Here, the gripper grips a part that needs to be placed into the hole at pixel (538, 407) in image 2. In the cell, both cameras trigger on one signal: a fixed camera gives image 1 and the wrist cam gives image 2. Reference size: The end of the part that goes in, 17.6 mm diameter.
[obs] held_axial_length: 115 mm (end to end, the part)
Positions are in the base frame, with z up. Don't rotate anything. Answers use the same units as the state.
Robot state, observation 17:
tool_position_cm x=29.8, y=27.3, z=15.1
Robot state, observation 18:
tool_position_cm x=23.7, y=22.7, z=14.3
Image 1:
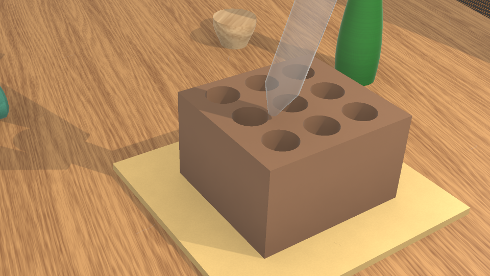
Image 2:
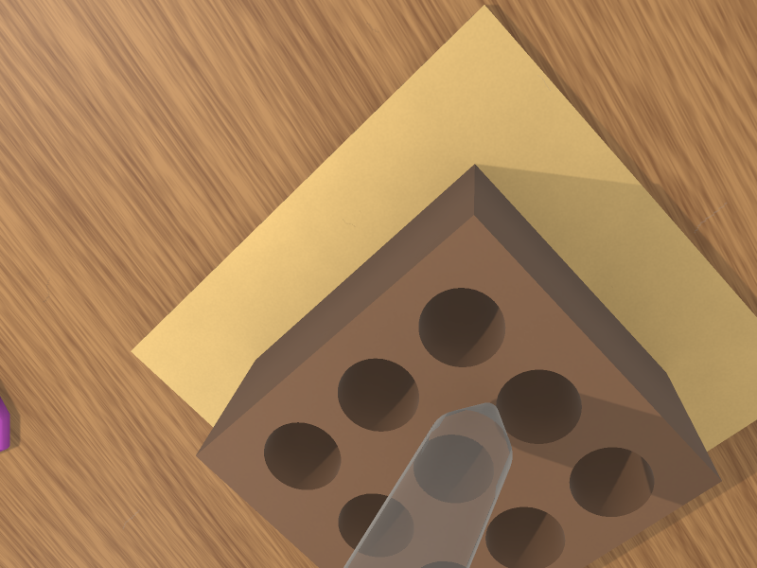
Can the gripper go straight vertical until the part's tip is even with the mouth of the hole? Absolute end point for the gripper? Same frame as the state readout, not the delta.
x=23.7, y=22.7, z=14.0
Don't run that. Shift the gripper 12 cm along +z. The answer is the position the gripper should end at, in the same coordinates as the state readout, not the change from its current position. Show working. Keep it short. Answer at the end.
Now at x=23.7, y=22.7, z=14.3
Move by x=0.0, y=0.0, z=12.0
x: 23.7 + 0.0 = 23.7
y: 22.7 + 0.0 = 22.7
z: 14.3 + 12.0 = 26.3
Answer: x=23.7, y=22.7, z=26.3
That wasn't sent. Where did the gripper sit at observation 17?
x=29.8, y=27.3, z=15.1
